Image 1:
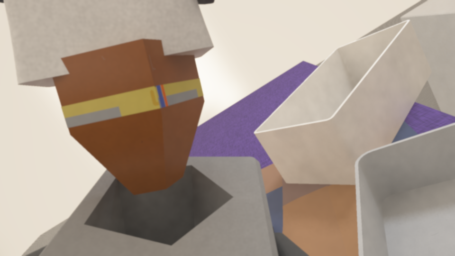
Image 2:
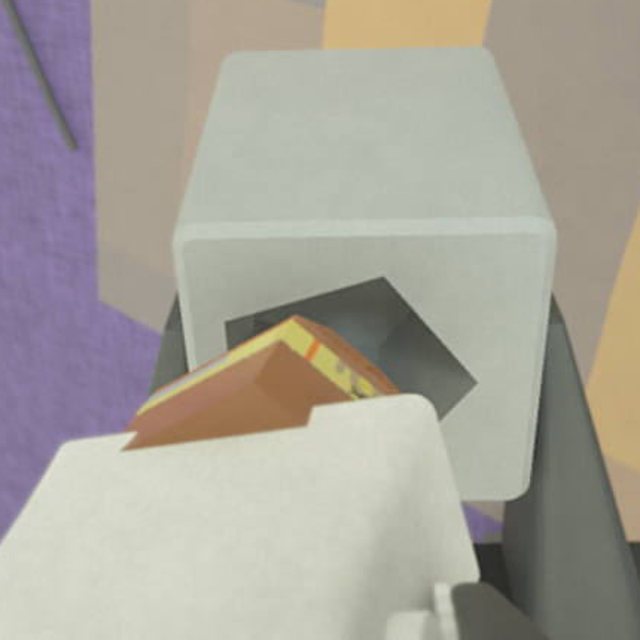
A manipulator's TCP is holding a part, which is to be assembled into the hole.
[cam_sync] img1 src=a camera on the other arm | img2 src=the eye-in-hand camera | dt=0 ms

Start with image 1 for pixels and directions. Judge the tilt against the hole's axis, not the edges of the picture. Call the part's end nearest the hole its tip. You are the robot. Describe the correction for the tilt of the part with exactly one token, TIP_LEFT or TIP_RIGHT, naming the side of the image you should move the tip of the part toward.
TIP_LEFT

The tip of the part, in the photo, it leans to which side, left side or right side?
right

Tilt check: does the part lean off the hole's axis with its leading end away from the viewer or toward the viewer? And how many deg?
Toward, 14°

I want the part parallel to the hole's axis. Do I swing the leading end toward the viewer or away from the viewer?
Away

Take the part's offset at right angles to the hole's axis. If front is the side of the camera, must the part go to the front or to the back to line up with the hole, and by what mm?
To the front, 3.0 mm.

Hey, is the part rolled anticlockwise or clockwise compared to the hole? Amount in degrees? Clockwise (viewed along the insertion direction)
Anticlockwise, 16°

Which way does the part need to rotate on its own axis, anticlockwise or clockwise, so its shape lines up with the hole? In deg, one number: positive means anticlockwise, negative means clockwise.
-16
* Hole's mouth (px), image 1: [161, 196]
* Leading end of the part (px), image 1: [156, 184]
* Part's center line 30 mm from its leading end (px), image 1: [122, 55]
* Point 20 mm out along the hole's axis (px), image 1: [153, 113]
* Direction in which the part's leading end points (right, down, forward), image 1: [0.21, 0.96, 0.17]
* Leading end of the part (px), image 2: [328, 377]
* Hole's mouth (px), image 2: [341, 384]
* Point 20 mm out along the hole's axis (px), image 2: [341, 510]
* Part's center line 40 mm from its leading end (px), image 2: [215, 609]
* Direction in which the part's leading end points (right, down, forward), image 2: [0.22, -0.35, 0.91]
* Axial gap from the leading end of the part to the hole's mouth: 1.8 mm
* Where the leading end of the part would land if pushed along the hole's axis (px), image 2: [329, 367]
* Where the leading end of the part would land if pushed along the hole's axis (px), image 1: [157, 190]

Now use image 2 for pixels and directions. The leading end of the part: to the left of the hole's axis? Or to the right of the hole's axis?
Left
